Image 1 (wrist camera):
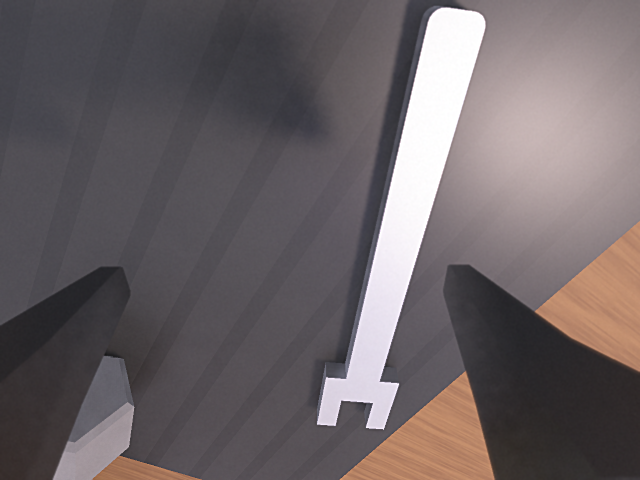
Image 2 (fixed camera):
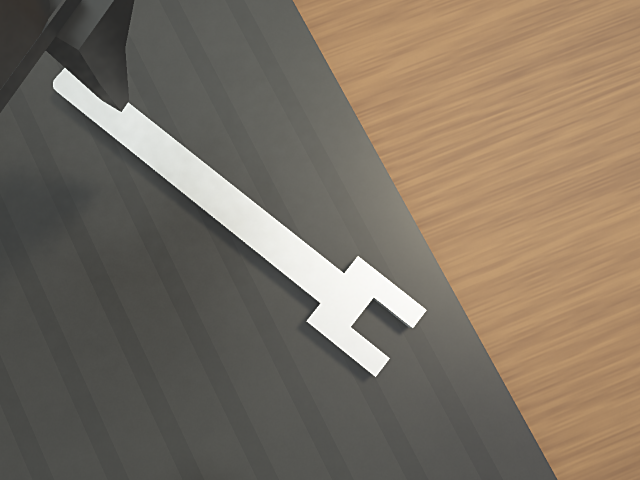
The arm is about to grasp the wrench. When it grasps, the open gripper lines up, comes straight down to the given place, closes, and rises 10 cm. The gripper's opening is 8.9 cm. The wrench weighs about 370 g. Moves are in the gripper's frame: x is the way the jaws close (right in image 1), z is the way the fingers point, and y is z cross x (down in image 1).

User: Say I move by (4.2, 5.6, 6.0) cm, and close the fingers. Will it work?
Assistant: Yes
